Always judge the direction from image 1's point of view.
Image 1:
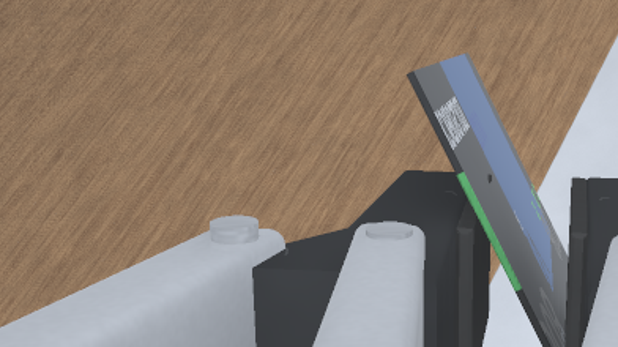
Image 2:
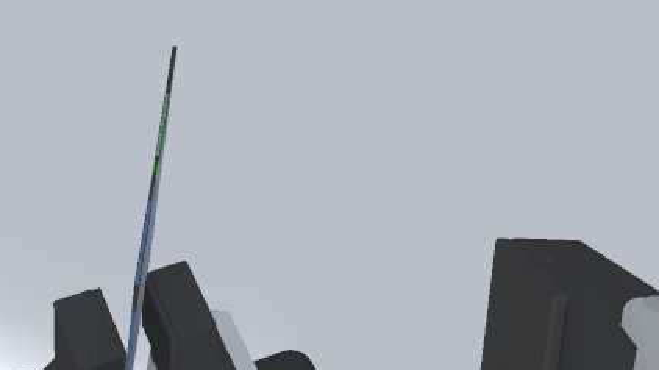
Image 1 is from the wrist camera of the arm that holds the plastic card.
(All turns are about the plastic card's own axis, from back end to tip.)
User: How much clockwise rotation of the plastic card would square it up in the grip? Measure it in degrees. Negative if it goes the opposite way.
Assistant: 28

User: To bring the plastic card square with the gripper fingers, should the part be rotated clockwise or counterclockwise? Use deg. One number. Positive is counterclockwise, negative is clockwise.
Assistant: -28
